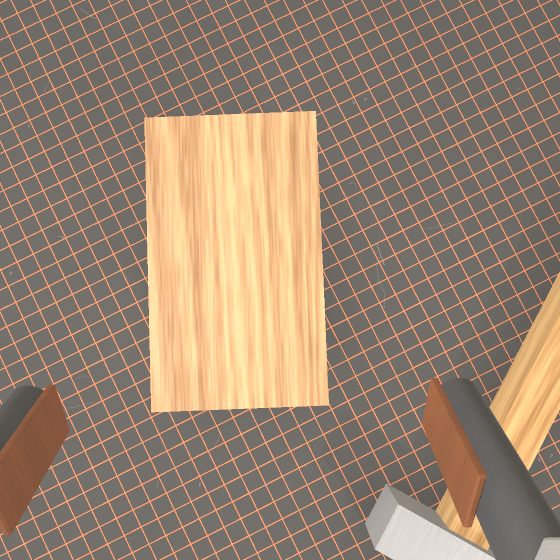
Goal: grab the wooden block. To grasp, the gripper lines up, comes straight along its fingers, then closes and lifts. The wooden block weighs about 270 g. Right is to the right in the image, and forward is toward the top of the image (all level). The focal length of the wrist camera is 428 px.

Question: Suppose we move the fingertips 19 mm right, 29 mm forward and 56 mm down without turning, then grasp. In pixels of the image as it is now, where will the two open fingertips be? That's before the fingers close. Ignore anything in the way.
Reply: [185, 297] and [424, 293]

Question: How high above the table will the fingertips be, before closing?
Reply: 49 mm

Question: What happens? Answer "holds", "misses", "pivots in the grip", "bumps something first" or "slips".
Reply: bumps something first

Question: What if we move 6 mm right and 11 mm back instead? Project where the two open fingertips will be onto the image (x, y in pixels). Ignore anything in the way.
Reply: [85, 450] and [449, 444]

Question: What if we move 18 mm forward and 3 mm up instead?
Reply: [60, 339] and [427, 333]

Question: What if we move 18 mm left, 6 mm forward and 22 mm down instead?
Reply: [41, 370] and [343, 365]

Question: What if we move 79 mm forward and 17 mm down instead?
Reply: [97, 136] and [403, 131]
